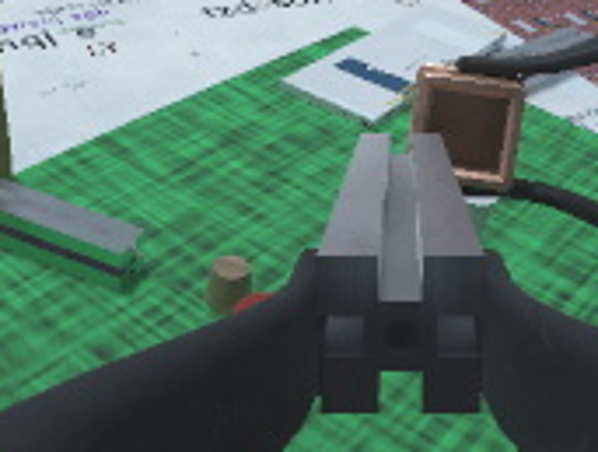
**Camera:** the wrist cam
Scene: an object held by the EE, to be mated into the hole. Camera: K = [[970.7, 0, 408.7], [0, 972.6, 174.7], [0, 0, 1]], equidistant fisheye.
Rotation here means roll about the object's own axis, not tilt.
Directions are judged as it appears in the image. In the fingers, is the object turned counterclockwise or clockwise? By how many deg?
0 degrees

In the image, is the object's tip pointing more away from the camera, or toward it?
Away

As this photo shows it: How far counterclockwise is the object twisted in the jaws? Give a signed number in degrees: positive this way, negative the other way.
0
